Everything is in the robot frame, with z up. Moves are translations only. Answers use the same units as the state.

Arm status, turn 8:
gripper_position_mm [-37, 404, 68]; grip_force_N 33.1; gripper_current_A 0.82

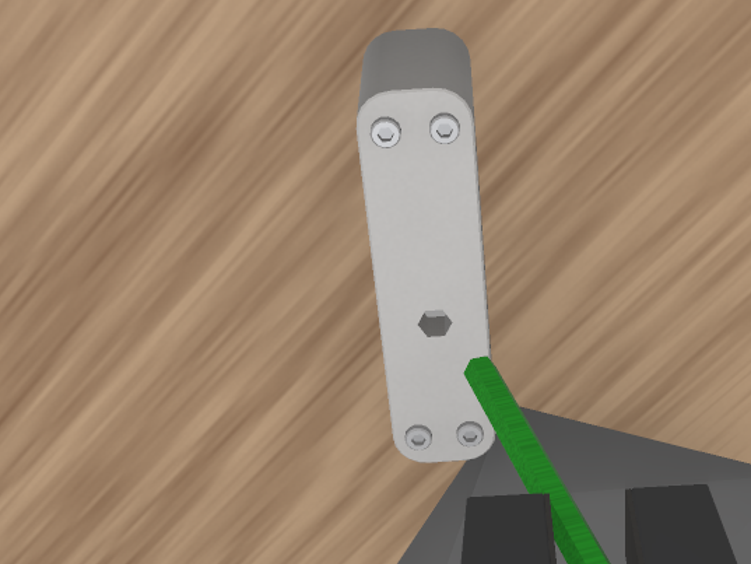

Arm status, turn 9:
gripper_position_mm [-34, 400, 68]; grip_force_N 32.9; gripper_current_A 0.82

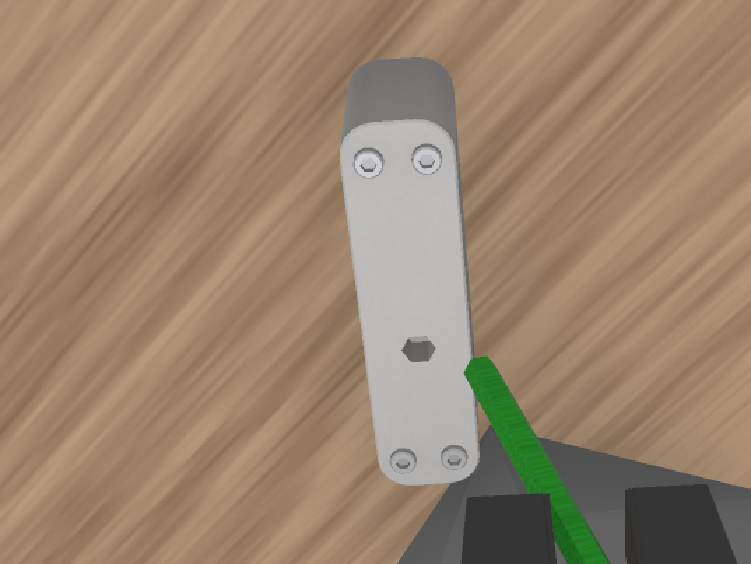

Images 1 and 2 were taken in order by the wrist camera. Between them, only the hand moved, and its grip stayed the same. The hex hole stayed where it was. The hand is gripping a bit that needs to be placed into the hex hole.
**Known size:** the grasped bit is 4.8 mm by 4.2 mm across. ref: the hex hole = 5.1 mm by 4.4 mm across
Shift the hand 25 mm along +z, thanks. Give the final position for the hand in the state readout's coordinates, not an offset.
[-34, 400, 93]
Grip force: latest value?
32.9 N
